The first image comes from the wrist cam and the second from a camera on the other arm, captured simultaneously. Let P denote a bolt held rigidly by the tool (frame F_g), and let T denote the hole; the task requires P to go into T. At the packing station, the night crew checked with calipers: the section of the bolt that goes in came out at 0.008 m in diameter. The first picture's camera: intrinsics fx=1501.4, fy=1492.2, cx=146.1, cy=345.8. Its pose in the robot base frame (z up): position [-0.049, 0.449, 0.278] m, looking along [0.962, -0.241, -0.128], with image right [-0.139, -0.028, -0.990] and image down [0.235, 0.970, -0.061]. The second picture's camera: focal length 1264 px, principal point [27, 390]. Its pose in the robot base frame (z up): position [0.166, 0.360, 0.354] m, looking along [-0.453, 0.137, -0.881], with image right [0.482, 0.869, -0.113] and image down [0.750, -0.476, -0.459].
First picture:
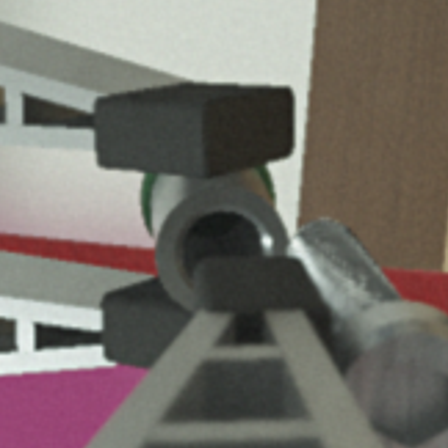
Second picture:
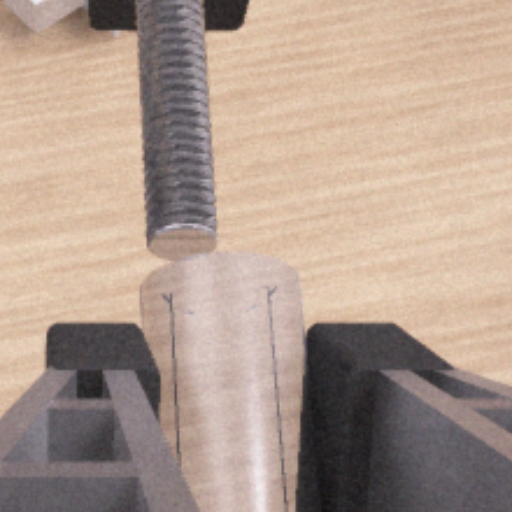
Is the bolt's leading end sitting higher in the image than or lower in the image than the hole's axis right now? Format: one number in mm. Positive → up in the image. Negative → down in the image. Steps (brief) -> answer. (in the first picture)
Leading end at [323, 253], hole at [223, 253]
Gap along the axis ≈ 10.2 mm
Pushed straight in, it lands at [312, 235]
Its miss has a component of 18.2 px up in the image
Scale that way ≈ 8.62 px/mm
Offset = 18.2 / 8.62 = 2.1 mm
Final answer: +2.1
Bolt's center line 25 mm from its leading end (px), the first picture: [356, 310]
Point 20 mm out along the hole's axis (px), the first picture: [234, 294]
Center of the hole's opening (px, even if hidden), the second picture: [219, 288]
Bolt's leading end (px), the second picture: [182, 245]
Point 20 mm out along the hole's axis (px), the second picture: [207, 114]
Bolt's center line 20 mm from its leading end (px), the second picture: [174, 89]
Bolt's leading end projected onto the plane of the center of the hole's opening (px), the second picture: [187, 332]

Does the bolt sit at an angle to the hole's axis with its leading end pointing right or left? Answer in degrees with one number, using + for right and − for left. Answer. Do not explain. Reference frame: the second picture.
0
